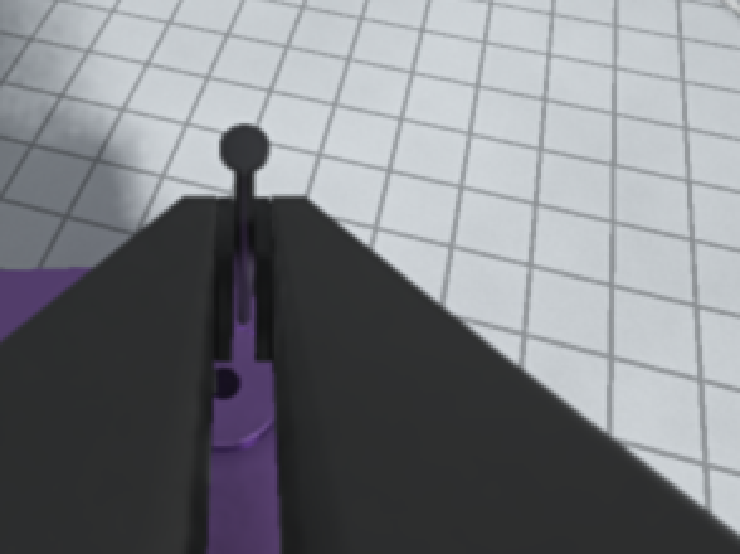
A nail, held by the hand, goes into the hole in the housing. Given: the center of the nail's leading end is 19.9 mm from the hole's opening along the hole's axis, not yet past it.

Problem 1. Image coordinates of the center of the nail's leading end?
[243, 324]

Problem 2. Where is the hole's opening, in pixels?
[223, 381]

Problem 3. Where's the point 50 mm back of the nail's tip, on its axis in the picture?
[244, 146]

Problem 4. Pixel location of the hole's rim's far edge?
[223, 366]

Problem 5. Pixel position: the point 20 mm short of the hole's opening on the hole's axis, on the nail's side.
[221, 322]

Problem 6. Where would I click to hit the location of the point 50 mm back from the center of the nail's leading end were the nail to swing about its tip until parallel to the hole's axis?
[243, 98]

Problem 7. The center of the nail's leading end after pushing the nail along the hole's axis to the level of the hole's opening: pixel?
[243, 383]

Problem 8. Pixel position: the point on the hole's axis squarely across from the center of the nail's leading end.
[221, 322]

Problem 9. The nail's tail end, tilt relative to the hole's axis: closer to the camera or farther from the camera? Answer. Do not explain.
closer

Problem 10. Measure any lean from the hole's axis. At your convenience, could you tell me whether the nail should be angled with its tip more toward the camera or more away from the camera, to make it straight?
Toward

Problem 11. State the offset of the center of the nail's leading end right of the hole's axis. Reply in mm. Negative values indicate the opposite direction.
3.0

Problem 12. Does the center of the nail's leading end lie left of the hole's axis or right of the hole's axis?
right
